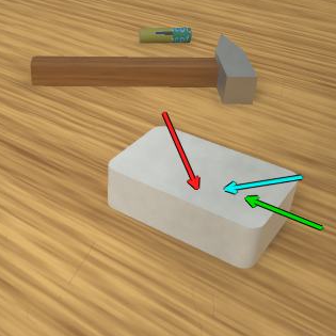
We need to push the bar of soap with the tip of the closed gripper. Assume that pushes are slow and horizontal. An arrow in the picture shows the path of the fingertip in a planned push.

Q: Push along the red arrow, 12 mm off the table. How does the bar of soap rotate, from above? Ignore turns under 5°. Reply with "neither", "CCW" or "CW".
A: CCW
